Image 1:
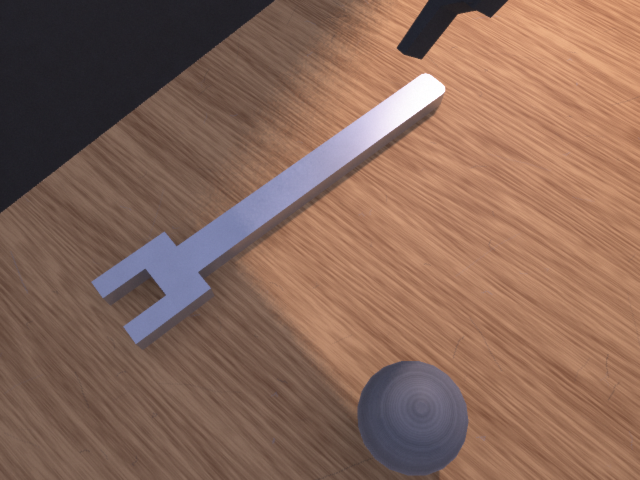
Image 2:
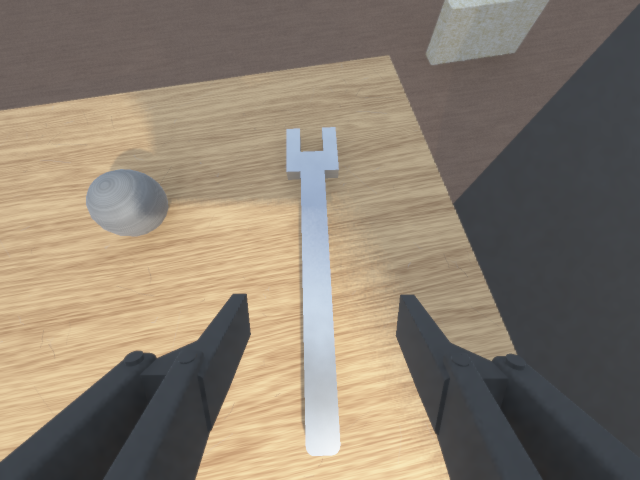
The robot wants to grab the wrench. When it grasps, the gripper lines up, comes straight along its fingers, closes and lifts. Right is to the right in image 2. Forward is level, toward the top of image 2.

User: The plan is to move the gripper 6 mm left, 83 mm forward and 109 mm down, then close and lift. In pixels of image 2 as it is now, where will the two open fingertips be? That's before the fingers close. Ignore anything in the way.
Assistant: (281, 235) and (351, 235)

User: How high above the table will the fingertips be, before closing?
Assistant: 13 mm

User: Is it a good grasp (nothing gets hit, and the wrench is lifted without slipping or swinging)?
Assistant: Yes.
